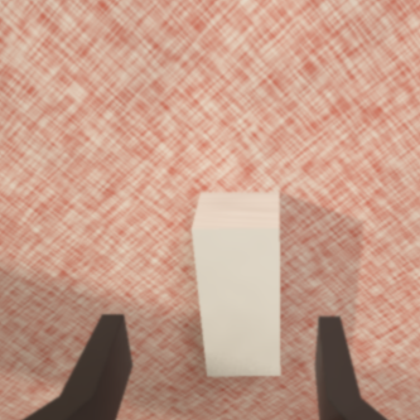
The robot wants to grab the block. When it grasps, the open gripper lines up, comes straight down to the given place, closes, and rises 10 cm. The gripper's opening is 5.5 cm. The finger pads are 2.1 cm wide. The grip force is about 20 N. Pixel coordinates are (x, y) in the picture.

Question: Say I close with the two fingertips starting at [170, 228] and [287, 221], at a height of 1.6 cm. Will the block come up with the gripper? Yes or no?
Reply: Yes
